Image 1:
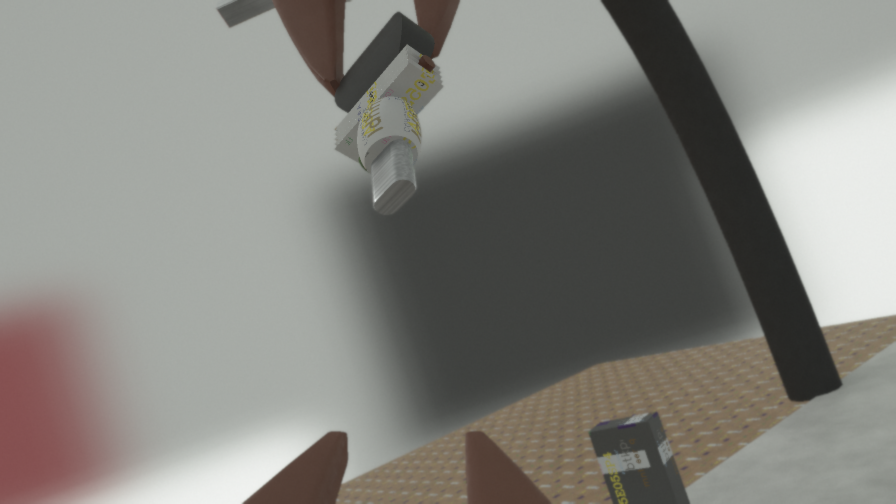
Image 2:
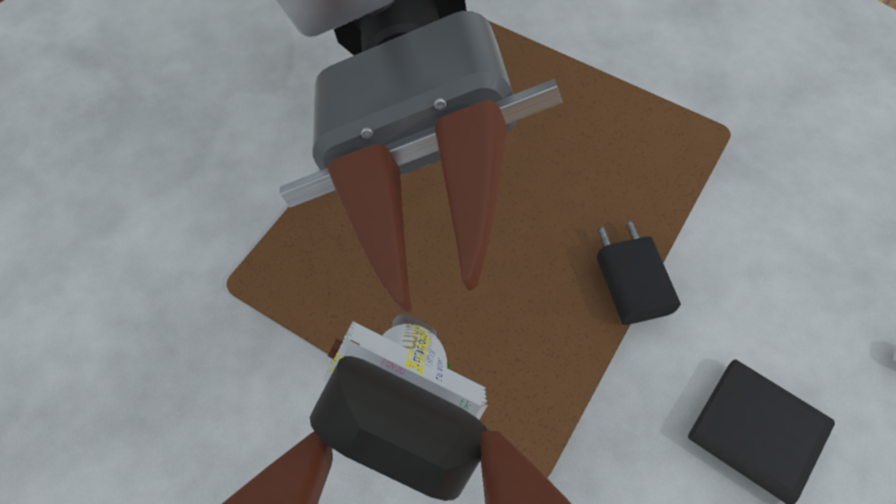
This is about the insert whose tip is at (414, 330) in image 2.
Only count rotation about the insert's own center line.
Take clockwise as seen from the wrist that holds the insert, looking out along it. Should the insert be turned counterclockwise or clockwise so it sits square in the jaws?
Counterclockwise
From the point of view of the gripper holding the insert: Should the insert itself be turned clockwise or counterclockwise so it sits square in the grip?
Counterclockwise
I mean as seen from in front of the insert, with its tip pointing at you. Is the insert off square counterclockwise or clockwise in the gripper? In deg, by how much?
28° counterclockwise
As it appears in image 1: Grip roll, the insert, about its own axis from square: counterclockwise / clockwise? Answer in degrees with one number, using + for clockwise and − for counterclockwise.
-28
